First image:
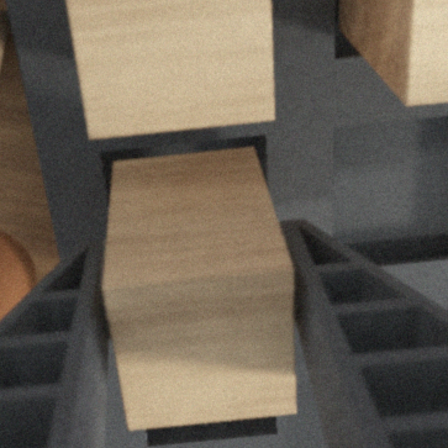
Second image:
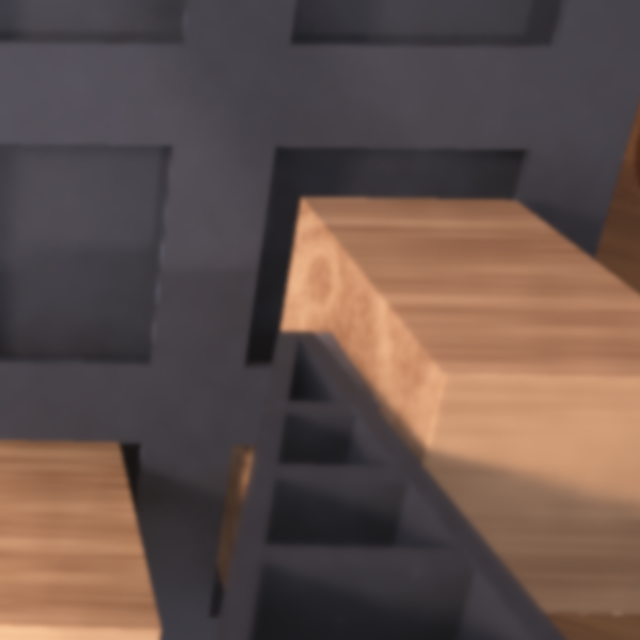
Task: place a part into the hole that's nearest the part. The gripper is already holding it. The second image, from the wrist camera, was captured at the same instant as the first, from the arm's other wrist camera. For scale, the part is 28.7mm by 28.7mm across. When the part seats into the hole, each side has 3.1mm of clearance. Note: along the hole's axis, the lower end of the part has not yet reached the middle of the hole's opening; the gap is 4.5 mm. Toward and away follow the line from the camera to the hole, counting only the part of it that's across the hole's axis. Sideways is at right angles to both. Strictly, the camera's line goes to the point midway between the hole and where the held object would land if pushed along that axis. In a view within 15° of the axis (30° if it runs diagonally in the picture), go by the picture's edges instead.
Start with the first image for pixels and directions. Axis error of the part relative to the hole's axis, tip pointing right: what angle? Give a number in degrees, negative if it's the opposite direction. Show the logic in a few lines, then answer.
Tip at [189, 216]
30 mm back along its center line: [198, 291]
If it were straight, that would be at [197, 291]
The difference has a component of 0.6 px right
At about 5.54 px/mm, that's 0.6 / 5.54 = 0.1 mm
Its back end leans asin(0.1 / 30) = 0° that way
Answer: 0
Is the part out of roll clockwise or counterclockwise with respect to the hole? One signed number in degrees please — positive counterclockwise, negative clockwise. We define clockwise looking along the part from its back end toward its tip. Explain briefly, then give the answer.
Across its tip, its midline runs from [123, 223] to [256, 209]
Matched to the hole, that would run from [123, 223] to [256, 209]
So it's rolled about 0°
Answer: 0
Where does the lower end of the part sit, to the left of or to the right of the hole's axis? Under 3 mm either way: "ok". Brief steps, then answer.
Tip at [189, 216], hole at [190, 218]
Gap along the axis ≈ 4.5 mm
Pushed straight in, it lands at [188, 207]
Its miss has a component of 0.2 px left
Scale that way ≈ 4.56 px/mm
Offset = 0.2 / 4.56 = 0.0 mm
Answer: ok
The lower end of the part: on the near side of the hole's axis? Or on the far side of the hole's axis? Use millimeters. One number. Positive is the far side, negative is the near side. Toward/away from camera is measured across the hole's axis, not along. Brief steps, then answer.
The first image: tip at [189, 216], hole at [190, 218]
The second image: tip at [388, 293], hole at [380, 263]
Let g be the gap along the axis, d the offset away from the first image's camera, and s the offset to the right in the first image
s ≈ 0.0 mm
In the first image it looks -0.3 mm out along the axis: 0.45 g + 0.89 d = -0.3
In the second image it looks 3.9 mm out along the axis: 0.51 g - 0.62 d - 0.59 s = 3.9
Solving: g = 4.5 mm, d = -2.6 mm
Answer: -2.6
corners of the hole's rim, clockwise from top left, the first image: [99, 151], [266, 134], [271, 277], [122, 292]
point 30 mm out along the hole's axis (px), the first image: [197, 289]
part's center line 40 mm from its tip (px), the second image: [517, 450]
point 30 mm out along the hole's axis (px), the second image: [467, 364]
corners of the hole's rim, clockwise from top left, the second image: [275, 146], [531, 149], [477, 371], [244, 367]
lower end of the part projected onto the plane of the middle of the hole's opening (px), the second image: [377, 280]
